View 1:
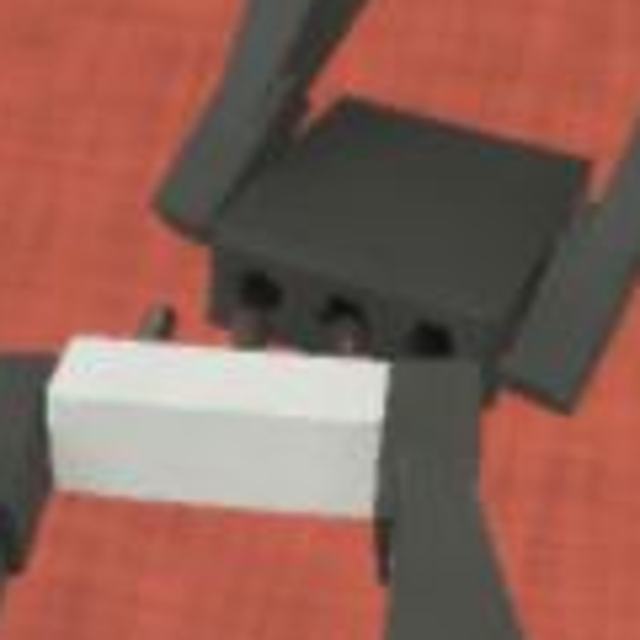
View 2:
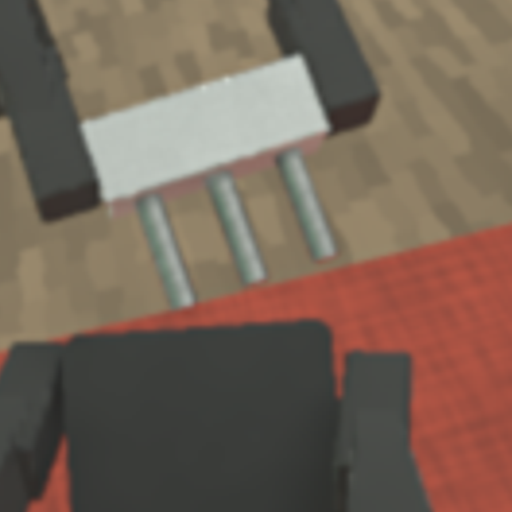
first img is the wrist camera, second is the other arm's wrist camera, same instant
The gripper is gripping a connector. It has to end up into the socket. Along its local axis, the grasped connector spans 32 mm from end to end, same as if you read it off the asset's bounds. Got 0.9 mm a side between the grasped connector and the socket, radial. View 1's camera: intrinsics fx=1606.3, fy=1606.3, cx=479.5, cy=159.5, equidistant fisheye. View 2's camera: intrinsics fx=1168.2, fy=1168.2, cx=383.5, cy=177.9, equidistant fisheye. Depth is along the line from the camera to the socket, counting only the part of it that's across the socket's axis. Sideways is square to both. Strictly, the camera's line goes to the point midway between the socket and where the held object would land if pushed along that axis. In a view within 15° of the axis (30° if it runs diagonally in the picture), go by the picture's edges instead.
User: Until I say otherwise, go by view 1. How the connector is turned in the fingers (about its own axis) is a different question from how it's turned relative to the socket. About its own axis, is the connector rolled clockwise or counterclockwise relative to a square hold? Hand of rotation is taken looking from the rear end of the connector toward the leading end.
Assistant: clockwise
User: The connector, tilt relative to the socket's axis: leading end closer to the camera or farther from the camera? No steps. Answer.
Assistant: farther
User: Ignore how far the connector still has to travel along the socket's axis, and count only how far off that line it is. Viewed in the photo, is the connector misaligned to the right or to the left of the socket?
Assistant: Left
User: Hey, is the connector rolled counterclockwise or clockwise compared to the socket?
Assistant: counterclockwise
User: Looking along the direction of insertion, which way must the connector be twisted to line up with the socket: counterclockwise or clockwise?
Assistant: clockwise
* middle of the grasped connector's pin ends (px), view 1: (253, 325)
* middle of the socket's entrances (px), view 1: (341, 321)
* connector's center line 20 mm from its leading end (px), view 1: (229, 403)
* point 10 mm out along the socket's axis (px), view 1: (311, 360)
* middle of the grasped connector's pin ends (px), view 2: (256, 283)
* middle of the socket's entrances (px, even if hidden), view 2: (201, 333)
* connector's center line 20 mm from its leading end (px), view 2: (214, 168)
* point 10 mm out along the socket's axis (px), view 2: (198, 272)
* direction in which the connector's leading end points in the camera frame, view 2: [0.36, 0.92, -0.17]
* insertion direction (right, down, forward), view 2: [0.10, 0.94, -0.31]
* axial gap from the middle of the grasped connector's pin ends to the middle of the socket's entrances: 7.4 mm
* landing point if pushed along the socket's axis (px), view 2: (259, 328)
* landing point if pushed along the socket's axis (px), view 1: (277, 298)
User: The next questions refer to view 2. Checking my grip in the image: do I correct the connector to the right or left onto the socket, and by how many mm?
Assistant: Left, 9.2 mm
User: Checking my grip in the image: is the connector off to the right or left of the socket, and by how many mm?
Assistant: Right, 9.2 mm
